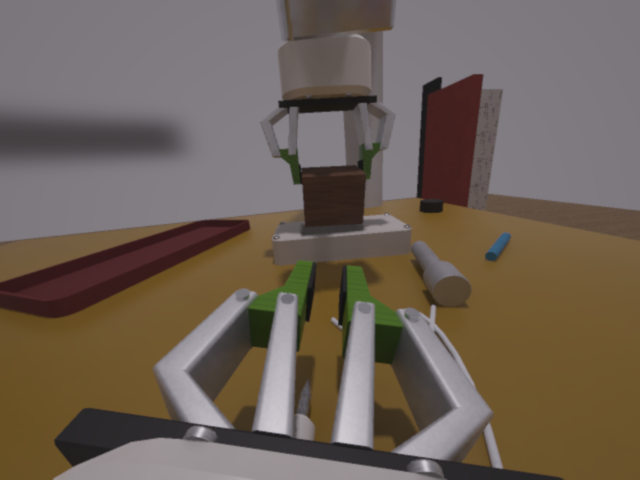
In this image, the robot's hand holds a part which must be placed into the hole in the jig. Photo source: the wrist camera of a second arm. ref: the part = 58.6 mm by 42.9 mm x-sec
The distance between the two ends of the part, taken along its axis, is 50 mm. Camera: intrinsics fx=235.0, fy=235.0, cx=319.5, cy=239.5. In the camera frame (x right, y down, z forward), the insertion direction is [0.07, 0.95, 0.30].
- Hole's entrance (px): [331, 226]
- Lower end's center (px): [331, 217]
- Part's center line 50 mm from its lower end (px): [331, 170]
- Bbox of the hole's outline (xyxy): [301, 219, 365, 235]
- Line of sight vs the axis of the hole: 75 degrees
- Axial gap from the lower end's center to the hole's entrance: 11.0 mm
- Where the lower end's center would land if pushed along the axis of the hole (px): [332, 227]
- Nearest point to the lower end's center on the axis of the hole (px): [330, 216]
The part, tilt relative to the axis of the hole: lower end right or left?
Left
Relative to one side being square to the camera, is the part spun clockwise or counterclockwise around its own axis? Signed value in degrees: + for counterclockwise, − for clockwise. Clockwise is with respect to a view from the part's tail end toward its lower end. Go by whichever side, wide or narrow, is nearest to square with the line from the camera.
7
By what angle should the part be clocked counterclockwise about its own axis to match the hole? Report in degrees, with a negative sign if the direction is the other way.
-1
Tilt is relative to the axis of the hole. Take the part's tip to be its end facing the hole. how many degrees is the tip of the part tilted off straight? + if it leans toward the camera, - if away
-10°
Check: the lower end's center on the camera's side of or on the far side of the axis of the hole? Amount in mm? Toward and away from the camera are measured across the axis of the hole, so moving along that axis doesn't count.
Can't tell exactly from this view: somewhere between 19.0 mm to the camera's side and 0.0 mm. I'd look again from closer, or from another side.
